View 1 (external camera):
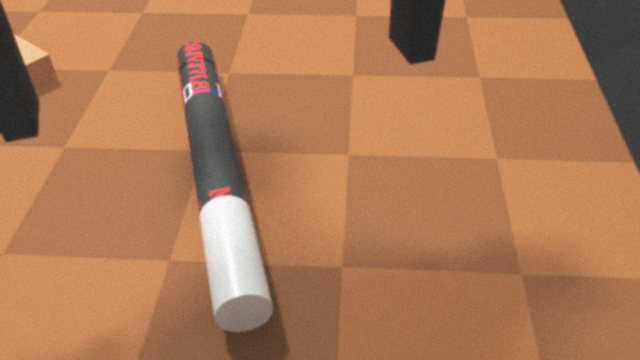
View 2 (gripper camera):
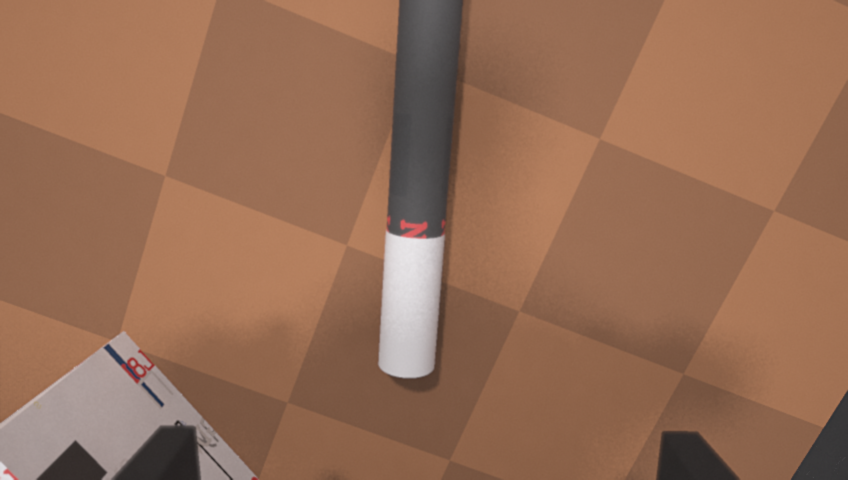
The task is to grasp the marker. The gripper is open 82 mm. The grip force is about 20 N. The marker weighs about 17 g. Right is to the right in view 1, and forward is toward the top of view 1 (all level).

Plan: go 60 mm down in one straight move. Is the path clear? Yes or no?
Yes
